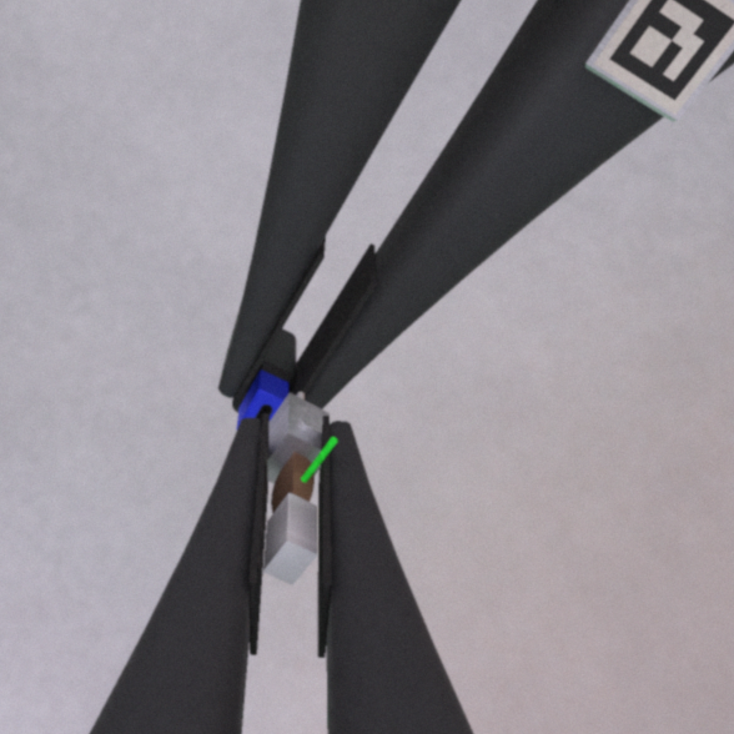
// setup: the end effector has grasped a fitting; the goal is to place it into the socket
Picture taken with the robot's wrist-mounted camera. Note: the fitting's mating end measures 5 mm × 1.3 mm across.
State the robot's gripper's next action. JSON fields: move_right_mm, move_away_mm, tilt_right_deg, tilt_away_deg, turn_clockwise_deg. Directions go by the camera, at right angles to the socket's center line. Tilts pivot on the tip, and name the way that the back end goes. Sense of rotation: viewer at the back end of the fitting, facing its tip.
{"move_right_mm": -6.4, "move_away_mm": 3.9, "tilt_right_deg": 1, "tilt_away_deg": -4, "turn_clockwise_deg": -3}

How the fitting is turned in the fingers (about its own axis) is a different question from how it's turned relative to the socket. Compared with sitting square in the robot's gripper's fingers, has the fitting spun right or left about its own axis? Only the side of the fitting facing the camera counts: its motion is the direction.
right

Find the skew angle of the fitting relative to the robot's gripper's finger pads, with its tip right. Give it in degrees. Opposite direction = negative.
0

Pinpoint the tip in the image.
(295, 401)

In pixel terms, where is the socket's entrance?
(262, 417)

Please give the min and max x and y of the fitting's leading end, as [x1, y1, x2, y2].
[286, 390, 305, 412]

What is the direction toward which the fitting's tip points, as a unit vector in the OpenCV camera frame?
[0.03, -0.55, 0.83]

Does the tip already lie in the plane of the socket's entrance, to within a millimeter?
yes

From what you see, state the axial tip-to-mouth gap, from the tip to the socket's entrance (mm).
0.4

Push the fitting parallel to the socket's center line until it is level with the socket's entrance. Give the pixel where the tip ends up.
(295, 400)

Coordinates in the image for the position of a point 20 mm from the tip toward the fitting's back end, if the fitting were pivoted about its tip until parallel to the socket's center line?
(295, 455)
